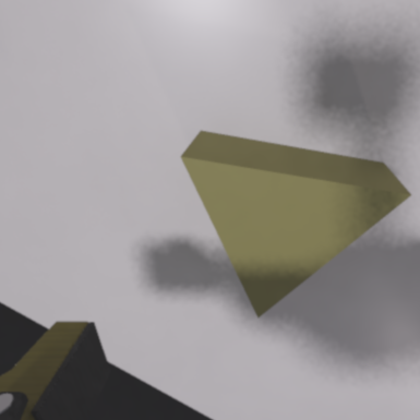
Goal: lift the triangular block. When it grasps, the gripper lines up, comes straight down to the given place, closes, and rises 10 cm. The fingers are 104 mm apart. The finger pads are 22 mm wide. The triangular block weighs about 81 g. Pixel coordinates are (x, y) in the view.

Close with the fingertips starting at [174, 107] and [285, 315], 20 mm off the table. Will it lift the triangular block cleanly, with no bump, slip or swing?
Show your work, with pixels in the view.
Way in: clear.
The fingers overlap it by 14 mm from their tips.
Width at the pads: 74 mm
Once gripped, the pads press on it head-on.
Weight: about 81 g
Center of mass: [283, 209], 19 mm horizontally from the middle of where it's gripped
The pads can hold that.
Answer: Yes.
